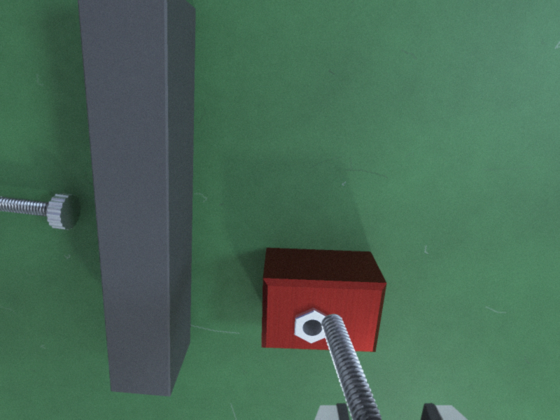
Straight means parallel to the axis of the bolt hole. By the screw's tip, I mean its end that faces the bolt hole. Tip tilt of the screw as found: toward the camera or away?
As found, the tip is tilted 7° toward the camera.

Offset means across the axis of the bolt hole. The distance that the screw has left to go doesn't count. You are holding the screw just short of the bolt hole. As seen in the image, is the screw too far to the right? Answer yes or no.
Yes

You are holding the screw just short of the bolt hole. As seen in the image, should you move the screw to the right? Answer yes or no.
No

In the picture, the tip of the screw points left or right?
left

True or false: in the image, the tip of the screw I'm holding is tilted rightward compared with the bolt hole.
False

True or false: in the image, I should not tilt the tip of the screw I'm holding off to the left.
True

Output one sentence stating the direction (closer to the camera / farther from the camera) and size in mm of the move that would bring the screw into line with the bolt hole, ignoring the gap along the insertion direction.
Move it 24.3 mm farther from the camera.

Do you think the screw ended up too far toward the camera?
Yes
